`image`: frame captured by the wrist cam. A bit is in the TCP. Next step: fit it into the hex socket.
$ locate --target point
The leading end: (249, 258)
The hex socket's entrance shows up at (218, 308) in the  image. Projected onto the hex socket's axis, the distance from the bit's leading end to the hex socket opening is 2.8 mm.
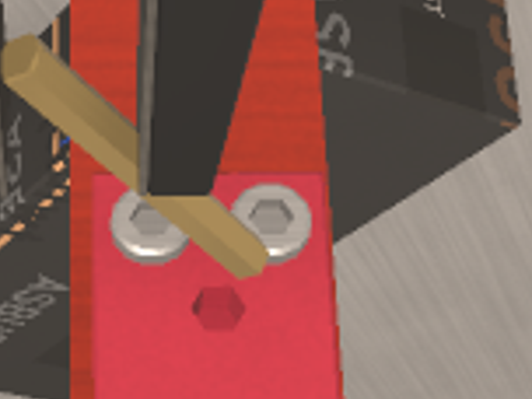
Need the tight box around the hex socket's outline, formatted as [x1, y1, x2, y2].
[192, 286, 245, 330]
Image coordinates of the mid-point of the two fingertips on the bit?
(73, 138)
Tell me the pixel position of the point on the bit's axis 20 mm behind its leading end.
(128, 153)
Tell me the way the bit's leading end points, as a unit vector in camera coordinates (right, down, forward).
[0.53, 0.38, 0.76]
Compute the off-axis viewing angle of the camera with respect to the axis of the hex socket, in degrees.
24
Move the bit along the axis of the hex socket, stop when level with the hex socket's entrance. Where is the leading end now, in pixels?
(247, 273)
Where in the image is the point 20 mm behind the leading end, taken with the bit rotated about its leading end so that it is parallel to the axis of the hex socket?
(272, 136)
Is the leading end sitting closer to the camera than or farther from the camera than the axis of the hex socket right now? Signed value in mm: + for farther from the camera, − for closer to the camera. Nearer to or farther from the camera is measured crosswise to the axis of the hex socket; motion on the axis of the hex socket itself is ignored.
+3.5
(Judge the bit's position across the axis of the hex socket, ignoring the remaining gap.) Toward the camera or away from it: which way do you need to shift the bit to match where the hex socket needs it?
Toward
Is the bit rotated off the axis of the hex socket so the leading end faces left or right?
Right
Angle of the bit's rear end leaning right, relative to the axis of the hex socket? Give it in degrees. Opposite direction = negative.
-30
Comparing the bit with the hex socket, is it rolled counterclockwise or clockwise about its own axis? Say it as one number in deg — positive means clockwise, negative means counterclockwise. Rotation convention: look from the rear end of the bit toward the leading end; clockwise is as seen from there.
0
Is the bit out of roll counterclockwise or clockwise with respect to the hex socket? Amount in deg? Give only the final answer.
0 deg
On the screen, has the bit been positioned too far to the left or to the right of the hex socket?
It has been positioned too far to the right.
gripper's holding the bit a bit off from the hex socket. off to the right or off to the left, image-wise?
to the right
